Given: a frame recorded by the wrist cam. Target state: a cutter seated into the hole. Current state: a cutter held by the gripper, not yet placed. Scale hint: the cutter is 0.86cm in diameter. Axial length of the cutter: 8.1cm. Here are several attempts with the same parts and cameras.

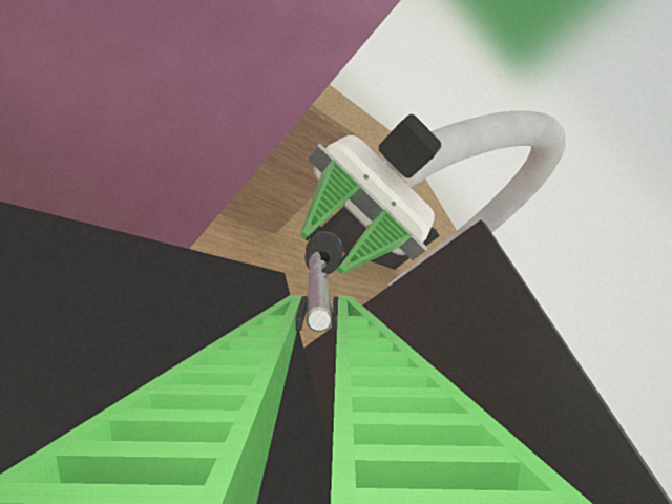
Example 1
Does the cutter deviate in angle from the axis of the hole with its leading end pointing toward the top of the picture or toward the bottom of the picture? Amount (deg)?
2 degrees up

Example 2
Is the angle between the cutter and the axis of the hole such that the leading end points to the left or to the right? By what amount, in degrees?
4 degrees left
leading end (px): (317, 259)
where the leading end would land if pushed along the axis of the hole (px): (321, 246)

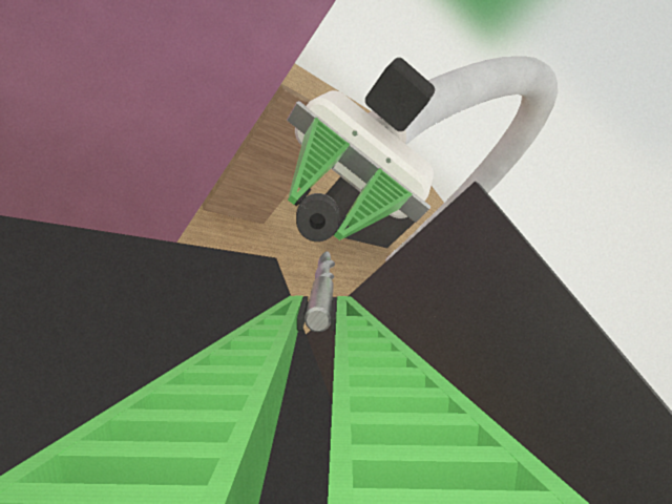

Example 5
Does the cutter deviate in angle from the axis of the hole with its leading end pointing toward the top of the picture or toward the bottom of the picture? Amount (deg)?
0 degrees

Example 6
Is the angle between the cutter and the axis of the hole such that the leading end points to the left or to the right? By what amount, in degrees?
3 degrees right
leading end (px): (327, 259)
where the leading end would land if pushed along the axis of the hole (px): (327, 255)

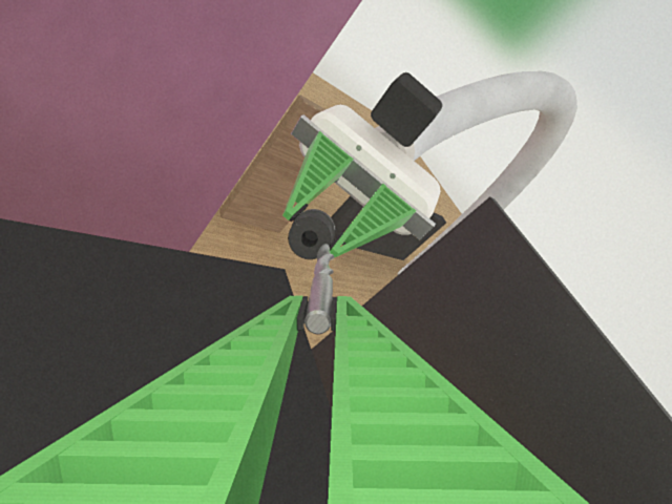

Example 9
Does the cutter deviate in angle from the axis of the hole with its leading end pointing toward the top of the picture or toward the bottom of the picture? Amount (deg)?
5 degrees up

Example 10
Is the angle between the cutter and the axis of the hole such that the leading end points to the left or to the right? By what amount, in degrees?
0 degrees
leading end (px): (326, 251)
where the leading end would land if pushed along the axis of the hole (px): (326, 251)

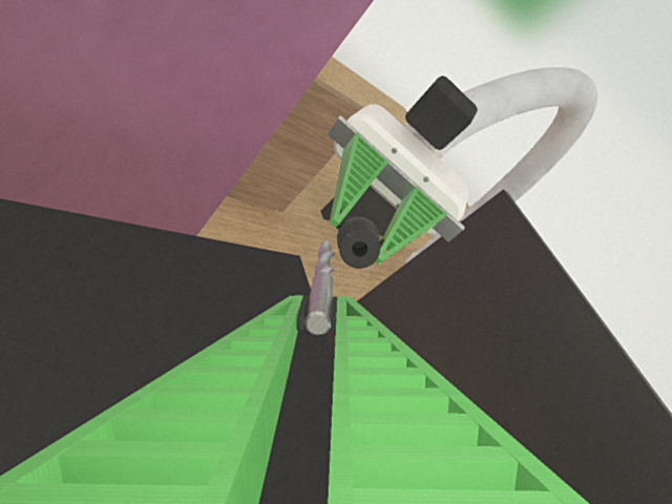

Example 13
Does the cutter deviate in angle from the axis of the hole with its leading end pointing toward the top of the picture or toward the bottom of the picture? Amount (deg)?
3 degrees up

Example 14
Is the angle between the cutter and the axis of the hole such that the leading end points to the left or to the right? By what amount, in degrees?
0 degrees
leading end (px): (327, 248)
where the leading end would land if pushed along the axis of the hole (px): (327, 243)

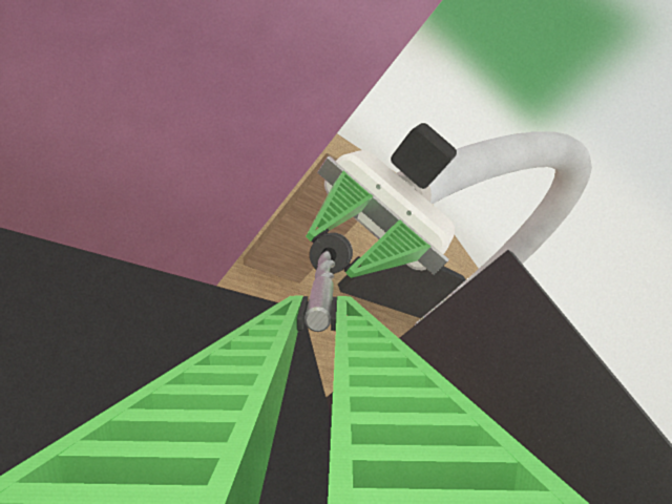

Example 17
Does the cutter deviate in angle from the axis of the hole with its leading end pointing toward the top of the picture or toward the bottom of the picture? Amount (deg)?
10 degrees up

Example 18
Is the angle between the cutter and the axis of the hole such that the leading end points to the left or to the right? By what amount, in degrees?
3 degrees left
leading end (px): (327, 259)
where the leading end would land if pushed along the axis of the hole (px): (330, 256)

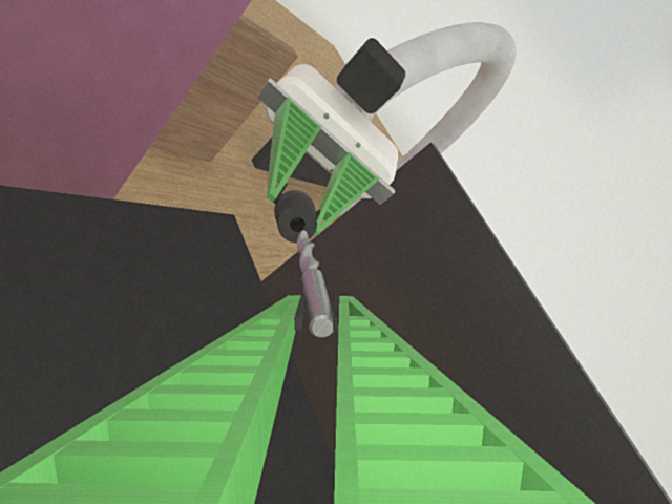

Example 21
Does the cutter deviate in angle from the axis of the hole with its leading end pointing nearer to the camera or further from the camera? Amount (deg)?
0 degrees

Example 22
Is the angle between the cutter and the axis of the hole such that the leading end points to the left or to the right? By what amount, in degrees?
0 degrees
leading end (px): (304, 238)
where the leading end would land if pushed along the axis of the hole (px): (301, 224)
